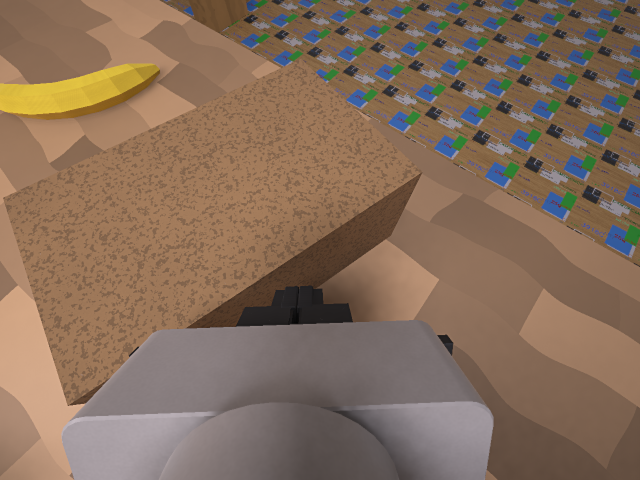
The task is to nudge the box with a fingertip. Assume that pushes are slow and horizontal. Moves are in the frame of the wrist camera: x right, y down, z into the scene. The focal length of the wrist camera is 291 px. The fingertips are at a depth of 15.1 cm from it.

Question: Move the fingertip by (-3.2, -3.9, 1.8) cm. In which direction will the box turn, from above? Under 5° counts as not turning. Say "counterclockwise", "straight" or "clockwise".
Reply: straight

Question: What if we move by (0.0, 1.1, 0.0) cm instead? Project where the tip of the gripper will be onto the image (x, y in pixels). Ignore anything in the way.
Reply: (300, 329)

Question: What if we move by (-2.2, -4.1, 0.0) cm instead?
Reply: (257, 230)
